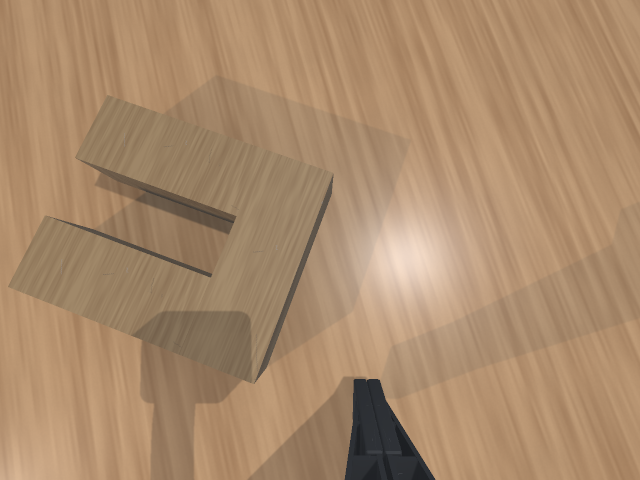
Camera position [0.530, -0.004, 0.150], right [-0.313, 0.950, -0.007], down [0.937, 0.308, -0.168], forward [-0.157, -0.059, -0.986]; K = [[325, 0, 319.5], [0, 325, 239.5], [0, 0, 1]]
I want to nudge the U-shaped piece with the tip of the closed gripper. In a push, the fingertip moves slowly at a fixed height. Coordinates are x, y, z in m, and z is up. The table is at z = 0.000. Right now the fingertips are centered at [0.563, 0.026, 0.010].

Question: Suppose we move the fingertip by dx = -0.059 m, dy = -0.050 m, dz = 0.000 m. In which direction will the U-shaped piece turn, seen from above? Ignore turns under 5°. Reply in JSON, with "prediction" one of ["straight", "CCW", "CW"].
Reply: {"prediction": "CCW"}

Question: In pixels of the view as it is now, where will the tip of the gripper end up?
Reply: [297, 226]
